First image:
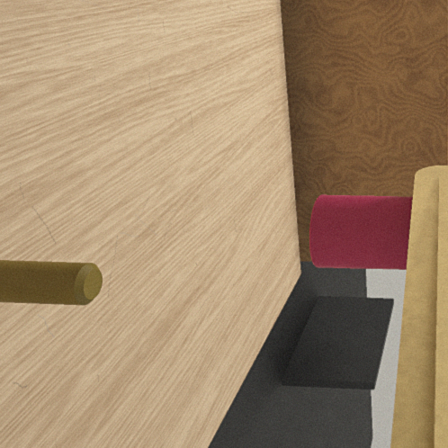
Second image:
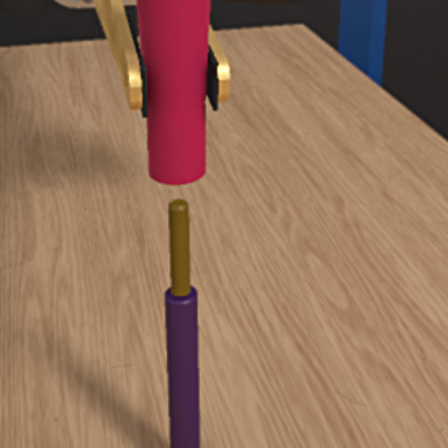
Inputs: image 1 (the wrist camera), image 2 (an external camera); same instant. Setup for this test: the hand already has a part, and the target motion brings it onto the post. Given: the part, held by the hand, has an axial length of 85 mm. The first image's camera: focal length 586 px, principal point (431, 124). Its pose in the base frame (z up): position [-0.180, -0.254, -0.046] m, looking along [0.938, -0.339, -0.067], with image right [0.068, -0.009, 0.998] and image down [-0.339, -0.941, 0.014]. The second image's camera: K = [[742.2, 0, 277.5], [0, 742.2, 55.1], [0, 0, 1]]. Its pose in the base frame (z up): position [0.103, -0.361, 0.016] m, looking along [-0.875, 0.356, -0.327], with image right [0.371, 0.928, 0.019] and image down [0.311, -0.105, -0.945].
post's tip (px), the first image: (93, 284)
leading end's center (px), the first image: (318, 230)
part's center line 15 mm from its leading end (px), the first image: (387, 232)
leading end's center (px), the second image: (177, 171)
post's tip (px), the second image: (178, 202)
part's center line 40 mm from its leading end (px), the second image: (174, 29)
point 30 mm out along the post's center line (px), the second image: (176, 117)
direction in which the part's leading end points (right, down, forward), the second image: [-0.02, 0.95, 0.33]
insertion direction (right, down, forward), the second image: [-0.02, 0.94, 0.33]
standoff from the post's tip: 28.6 mm
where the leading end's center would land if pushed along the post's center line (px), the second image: (180, 262)
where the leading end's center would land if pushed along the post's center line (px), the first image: (190, 227)

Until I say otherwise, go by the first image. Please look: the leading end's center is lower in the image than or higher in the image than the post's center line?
higher

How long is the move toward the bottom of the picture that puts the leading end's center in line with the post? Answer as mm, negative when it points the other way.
10.9

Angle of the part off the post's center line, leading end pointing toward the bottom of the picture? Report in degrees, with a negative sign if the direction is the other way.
0

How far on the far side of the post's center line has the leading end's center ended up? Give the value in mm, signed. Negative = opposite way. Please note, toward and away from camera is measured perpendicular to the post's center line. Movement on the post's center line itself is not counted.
31.2

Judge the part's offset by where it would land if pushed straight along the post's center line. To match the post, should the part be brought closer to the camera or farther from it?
Closer
